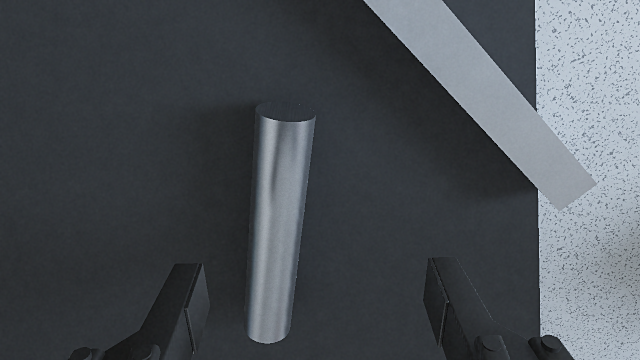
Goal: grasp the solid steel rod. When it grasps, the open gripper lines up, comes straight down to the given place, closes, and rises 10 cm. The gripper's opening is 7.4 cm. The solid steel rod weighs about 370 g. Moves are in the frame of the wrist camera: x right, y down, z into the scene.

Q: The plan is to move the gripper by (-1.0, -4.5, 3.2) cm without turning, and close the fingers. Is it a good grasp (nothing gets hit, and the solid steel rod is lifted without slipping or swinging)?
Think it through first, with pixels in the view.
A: Open fingertips: (203, 156) and (383, 152)
Their height above the table: 0.8 cm
Way in: clear.
The fingers overlap it by 1.5 cm from their tips.
Width at the pads: 2.6 cm
Once gripped, the pads press on it head-on.
Weight: about 370 g
Center of mass: (275, 232), 3.6 cm horizontally from the middle of where it's gripped
The pads can hold that.
Answer: Yes.
